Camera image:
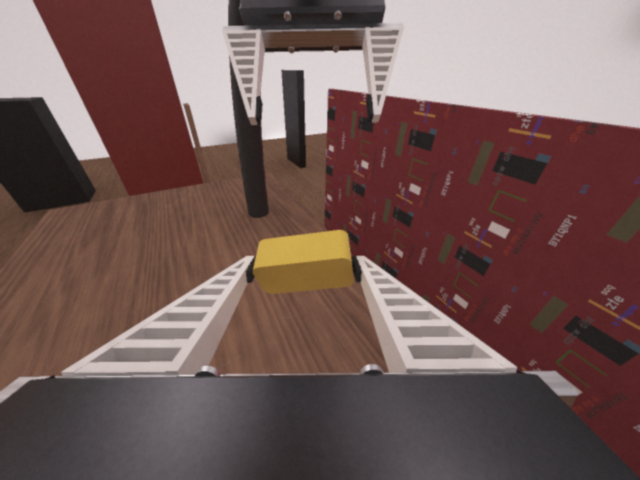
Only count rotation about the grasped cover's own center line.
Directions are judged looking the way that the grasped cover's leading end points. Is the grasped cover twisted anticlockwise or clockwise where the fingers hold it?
anticlockwise

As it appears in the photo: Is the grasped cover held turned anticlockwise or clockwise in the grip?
anticlockwise

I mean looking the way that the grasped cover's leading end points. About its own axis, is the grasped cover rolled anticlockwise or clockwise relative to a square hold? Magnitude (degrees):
anticlockwise, 10°

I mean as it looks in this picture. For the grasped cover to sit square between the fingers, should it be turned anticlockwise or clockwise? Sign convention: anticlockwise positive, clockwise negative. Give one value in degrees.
-10
